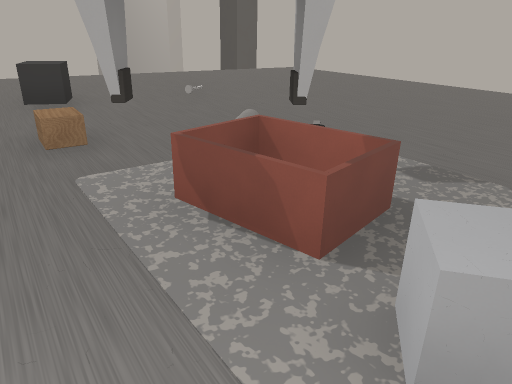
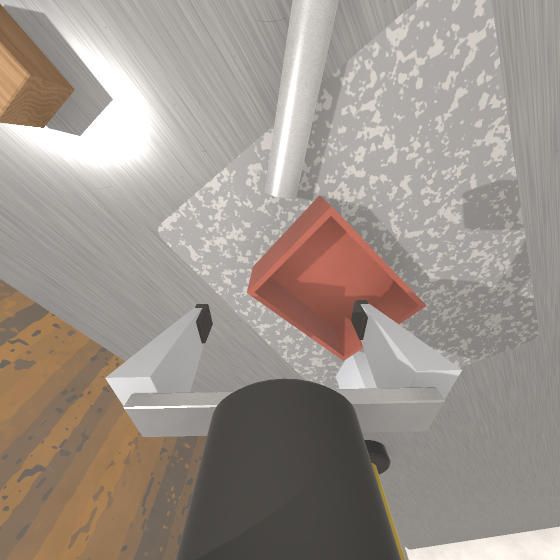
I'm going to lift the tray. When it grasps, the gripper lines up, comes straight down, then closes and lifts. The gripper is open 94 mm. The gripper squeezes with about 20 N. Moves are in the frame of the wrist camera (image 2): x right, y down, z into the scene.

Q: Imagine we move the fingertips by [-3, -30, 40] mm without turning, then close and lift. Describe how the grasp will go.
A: It's held firmly, and lifts cleanly.
